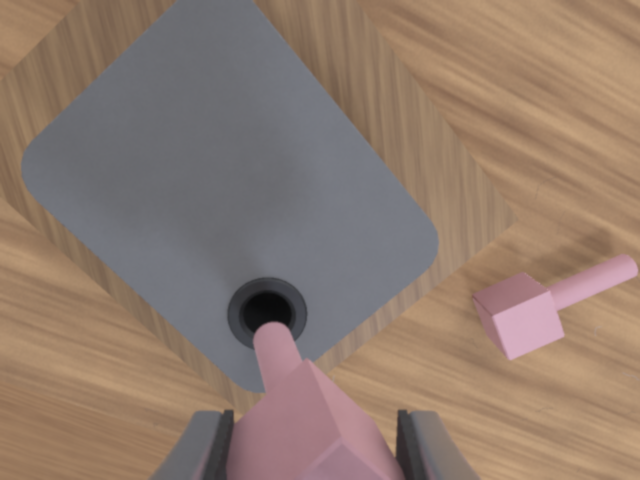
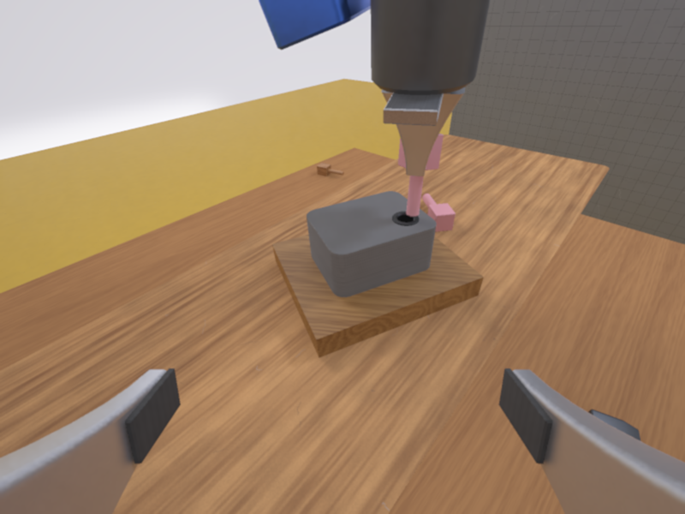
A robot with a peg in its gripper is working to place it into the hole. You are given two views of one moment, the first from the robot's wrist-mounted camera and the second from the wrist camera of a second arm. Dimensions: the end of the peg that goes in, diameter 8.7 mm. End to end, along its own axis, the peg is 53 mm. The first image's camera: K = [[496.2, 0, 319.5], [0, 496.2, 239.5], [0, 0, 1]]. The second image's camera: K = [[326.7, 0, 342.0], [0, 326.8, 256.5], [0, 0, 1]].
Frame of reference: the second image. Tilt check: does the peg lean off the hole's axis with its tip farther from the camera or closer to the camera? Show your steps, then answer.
Tip at (412, 214)
20 mm back along its center line: (415, 185)
If it were straight, that would be at (415, 187)
The difference has a component of 2.1 px farther from the camera
At about 0.68 px/mm, that's 2.1 / 0.68 = 3.1 mm
Its tail end leans asin(3.1 / 20) = 9° that way, so its tip points closer to the camera
Final answer: Closer
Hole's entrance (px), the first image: (267, 316)
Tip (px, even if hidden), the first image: (272, 338)
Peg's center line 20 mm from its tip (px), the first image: (287, 386)
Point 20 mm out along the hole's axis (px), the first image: (266, 360)
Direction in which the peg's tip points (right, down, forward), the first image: [-0.24, -0.27, 0.93]
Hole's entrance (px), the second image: (405, 217)
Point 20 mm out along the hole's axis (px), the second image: (407, 191)
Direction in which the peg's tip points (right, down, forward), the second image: [0.00, 0.87, 0.49]
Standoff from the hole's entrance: 2.5 mm
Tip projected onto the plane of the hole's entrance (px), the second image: (412, 217)
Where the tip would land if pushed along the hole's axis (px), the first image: (272, 333)
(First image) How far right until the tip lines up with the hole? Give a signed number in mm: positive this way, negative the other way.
-1.2
